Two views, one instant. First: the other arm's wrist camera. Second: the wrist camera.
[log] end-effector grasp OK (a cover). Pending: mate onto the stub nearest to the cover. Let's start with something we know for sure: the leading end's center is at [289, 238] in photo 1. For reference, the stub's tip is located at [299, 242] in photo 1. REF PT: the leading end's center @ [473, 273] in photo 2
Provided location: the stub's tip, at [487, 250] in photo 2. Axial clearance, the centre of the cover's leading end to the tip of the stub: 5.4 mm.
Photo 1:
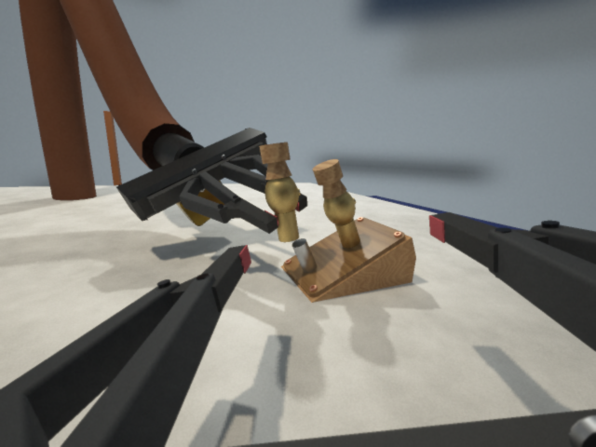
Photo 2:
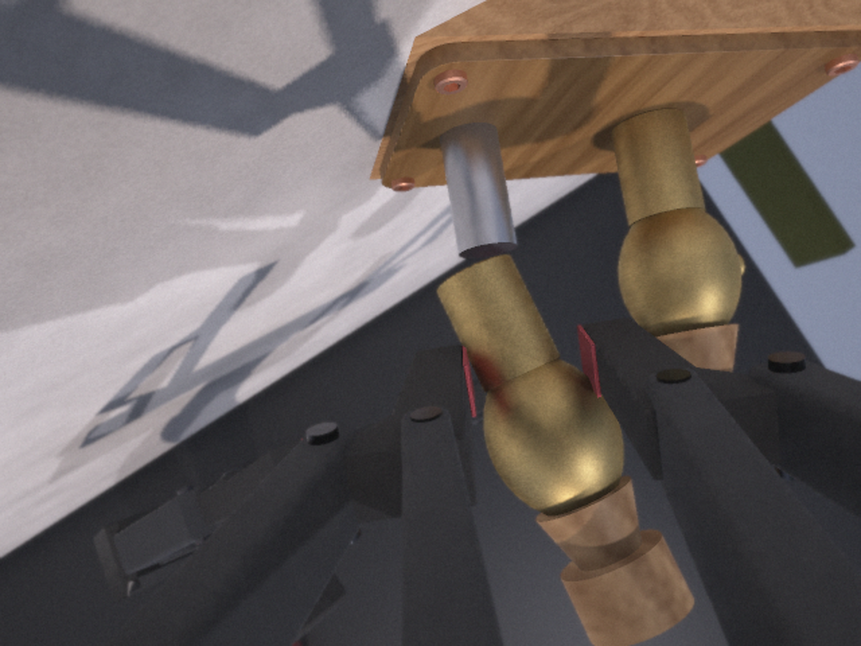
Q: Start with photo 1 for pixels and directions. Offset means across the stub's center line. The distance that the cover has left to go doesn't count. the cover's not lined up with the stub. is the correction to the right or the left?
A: to the right
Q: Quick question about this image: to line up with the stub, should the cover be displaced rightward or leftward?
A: It should be displaced rightward.
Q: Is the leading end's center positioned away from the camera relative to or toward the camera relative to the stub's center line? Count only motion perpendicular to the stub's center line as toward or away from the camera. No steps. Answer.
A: away
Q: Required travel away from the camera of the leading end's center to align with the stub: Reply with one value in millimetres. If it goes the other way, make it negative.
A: -2.8
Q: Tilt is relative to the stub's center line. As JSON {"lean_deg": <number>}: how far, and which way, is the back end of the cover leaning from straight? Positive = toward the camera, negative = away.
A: {"lean_deg": -9}
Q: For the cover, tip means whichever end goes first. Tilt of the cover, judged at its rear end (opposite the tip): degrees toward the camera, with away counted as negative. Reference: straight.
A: -9°
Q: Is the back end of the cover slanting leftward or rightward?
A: It slants rightward.
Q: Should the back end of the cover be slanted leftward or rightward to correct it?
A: It should be slanted leftward.
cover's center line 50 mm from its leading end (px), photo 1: [279, 176]
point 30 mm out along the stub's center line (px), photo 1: [285, 210]
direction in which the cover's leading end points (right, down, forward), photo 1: [0.14, 0.96, 0.25]
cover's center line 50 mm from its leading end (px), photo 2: [583, 500]
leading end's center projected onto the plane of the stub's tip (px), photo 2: [469, 248]
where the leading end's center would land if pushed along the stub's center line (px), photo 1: [291, 244]
